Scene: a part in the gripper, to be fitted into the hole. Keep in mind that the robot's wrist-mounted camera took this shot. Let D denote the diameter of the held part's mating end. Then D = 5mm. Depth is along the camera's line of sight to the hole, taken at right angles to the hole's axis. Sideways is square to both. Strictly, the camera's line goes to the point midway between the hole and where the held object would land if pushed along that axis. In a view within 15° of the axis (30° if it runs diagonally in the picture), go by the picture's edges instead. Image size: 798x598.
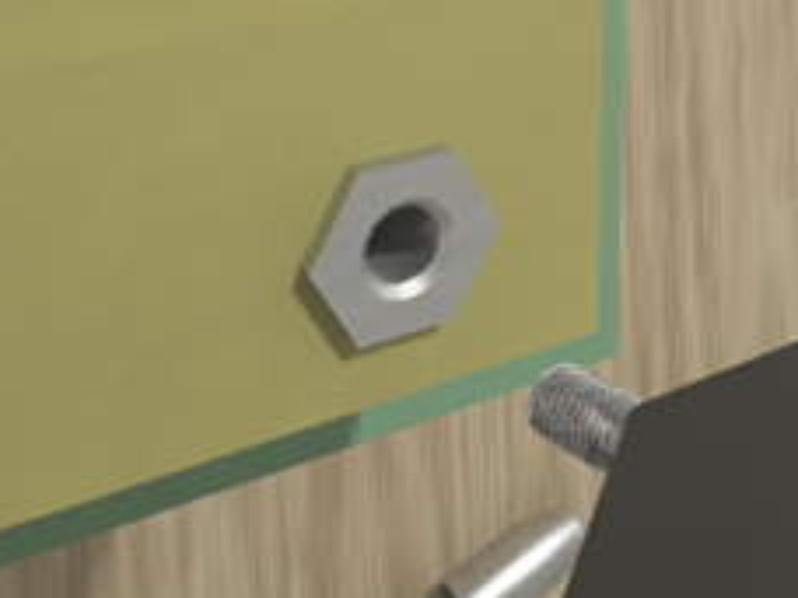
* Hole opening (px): (407, 248)
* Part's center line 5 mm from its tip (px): (597, 422)
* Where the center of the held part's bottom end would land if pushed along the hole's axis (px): (410, 280)

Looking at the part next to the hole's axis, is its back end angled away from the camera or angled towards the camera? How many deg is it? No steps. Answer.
Towards, 7 degrees

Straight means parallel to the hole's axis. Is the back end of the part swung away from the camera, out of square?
No

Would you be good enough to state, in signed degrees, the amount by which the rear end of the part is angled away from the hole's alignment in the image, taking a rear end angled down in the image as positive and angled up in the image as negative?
-5°

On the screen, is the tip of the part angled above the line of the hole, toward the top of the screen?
No

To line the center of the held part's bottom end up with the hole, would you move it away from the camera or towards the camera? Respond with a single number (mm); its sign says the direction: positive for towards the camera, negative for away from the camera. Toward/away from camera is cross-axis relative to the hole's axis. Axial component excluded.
2.0

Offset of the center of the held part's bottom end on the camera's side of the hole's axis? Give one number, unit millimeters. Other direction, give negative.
-2.0
